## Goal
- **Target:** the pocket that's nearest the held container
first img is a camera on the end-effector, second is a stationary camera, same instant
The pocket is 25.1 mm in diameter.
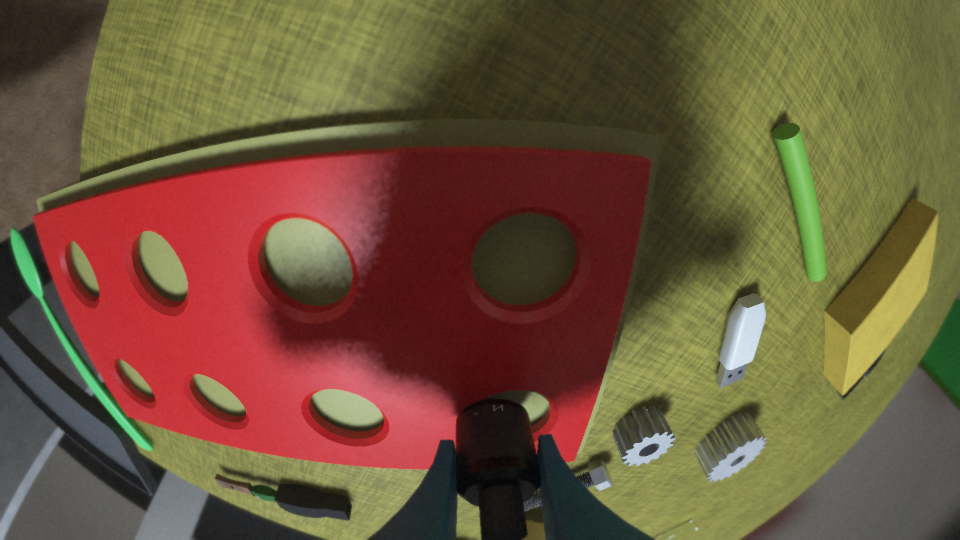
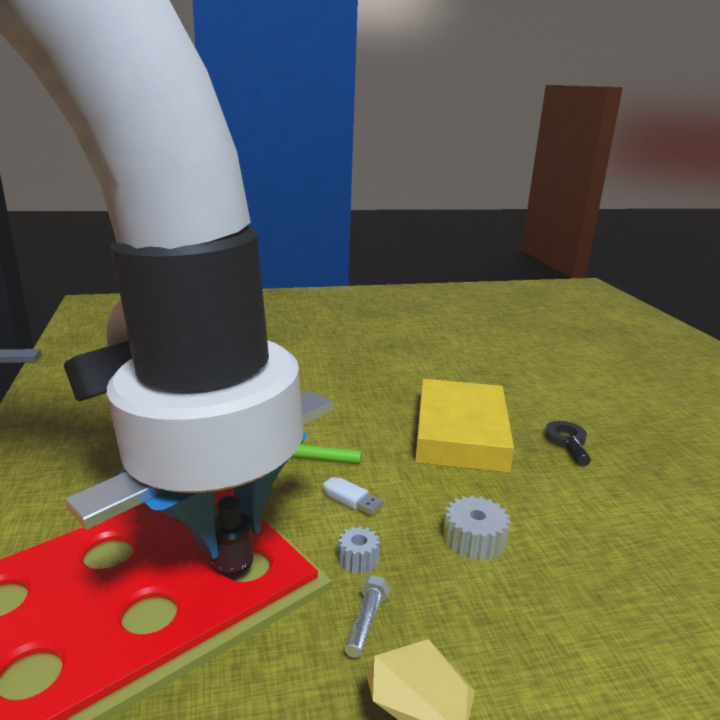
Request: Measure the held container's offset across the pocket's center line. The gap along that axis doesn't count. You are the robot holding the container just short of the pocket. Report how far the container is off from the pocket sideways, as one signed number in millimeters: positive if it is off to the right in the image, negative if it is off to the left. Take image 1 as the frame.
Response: -5.8 mm
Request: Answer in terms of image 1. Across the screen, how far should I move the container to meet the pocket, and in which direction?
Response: 5.8 mm to the right
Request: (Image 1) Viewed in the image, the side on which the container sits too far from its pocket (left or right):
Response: Left
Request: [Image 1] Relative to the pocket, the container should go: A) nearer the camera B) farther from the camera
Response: B
